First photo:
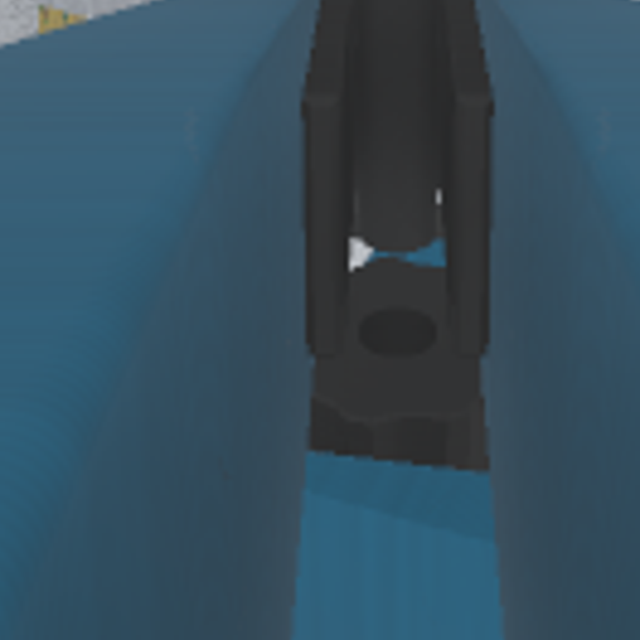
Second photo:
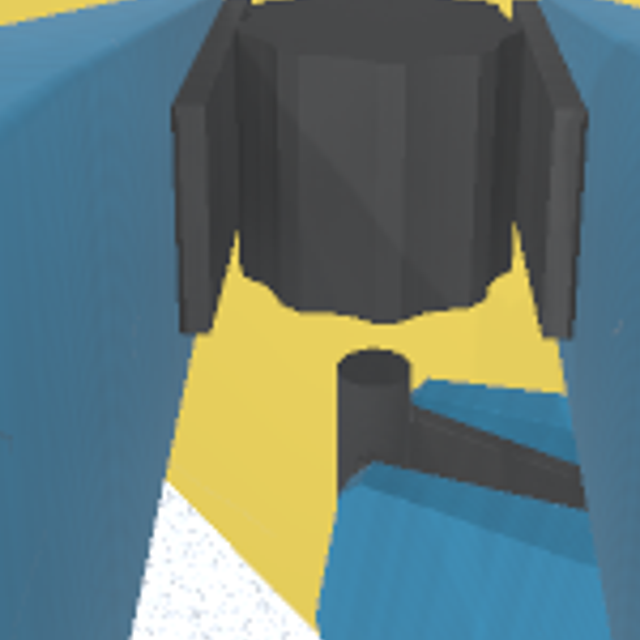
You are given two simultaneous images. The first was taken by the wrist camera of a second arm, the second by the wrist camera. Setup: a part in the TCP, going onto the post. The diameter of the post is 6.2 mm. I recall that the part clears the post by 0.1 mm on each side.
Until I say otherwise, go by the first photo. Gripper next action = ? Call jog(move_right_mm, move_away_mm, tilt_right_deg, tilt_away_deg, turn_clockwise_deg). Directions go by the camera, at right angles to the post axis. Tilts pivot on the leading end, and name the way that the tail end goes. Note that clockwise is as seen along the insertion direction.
jog(0.0, 0.0, 0, 0, 0)

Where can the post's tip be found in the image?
(397, 231)

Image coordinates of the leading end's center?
(397, 332)

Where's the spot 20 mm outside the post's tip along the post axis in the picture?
(397, 431)

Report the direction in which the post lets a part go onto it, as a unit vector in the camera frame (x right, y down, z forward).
[0.00, -0.89, -0.46]

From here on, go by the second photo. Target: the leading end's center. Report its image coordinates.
(376, 260)

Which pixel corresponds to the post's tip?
(374, 367)

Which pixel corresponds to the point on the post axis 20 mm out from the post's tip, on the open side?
(377, 139)

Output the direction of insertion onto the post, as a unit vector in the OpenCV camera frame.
[-0.02, 0.95, 0.31]

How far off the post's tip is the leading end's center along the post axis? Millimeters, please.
9.7 mm

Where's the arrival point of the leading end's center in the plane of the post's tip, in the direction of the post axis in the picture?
(374, 367)

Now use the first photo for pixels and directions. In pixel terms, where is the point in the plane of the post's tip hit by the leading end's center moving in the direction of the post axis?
(397, 231)

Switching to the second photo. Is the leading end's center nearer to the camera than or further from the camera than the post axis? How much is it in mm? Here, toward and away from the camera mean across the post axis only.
0.0 mm

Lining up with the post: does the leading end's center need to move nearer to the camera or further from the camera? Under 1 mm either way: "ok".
ok

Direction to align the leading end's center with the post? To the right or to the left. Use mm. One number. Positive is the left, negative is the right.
0.0
